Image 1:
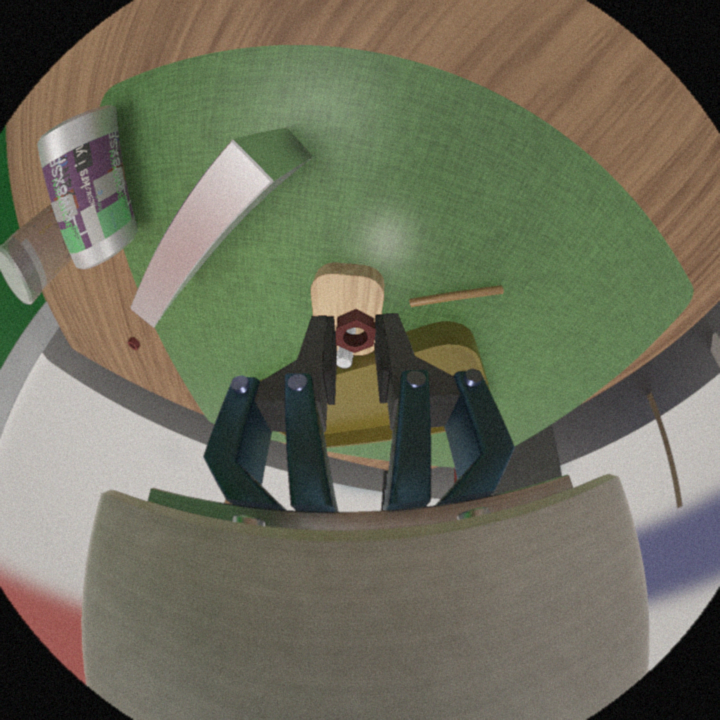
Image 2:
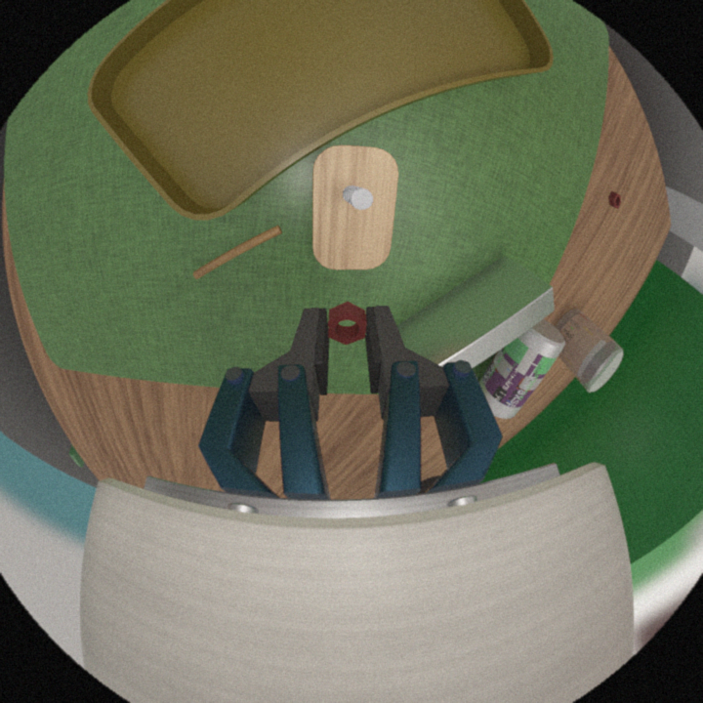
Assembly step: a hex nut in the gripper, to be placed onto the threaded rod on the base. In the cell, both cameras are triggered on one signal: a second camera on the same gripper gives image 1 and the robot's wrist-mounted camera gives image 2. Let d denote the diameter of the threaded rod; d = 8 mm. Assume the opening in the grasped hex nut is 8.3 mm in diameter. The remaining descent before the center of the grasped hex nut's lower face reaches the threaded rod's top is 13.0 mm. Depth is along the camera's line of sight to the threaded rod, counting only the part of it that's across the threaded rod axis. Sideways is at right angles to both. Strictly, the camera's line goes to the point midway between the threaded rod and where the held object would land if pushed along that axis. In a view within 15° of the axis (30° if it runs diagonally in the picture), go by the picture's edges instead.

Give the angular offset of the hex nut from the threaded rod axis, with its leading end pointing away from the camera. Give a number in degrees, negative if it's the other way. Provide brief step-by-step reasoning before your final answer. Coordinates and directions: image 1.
Leading end at (355, 325)
10 mm back along its center line: (355, 344)
If it were straight, that would be at (351, 346)
The difference has a component of 2.5 px toward the camera
At about 2.01 px/mm, that's 2.5 / 2.01 = 1.2 mm
Its rear end leans asin(1.2 / 10) = 7° that way, so its leading end points away from the camera
Final answer: 7
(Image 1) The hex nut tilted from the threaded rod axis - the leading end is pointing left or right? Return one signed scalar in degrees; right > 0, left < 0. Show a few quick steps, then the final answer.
Leading end at (355, 325)
10 mm back along its center line: (355, 344)
If it were straight, that would be at (351, 346)
The difference has a component of 3.4 px right
At about 3.07 px/mm, that's 3.4 / 3.07 = 1.1 mm
Its rear end leans asin(1.1 / 10) = 6° that way, so its leading end points left
Final answer: -6
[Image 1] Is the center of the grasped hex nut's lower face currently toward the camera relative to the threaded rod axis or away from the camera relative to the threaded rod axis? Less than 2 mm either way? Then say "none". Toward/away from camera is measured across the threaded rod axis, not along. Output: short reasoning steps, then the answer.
Image 1: leading end at (355, 325), threaded rod at (343, 363)
Image 2: leading end at (346, 317), threaded rod at (362, 199)
Let g be the gap along the axis, d the offset away from image 1's camera, and s the offset to the right in image 1
s ≈ 2.1 mm
In image 1 it looks -13.9 mm out along the axis: 0.8 g + 0.6 d - 0.01 s = -13.9
In image 2 it looks 39.0 mm across the axis (down is positive): -0.94 d + 0.34 s = 39.0
Solving: g = 13.2 mm, d = -40.7 mm
Final answer: toward
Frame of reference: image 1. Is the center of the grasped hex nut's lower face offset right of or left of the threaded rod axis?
right
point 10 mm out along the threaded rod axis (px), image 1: (340, 379)
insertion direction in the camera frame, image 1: [0.10, -0.78, 0.61]
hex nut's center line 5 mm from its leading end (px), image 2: (347, 326)
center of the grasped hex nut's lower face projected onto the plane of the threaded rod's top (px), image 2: (342, 300)
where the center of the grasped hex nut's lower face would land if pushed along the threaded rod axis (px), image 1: (358, 301)
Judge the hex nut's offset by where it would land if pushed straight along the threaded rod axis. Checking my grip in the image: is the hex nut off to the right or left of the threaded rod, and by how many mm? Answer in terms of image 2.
Left, 24.5 mm
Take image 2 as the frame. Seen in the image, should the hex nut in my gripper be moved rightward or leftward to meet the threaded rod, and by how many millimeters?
Rightward, 24.5 mm
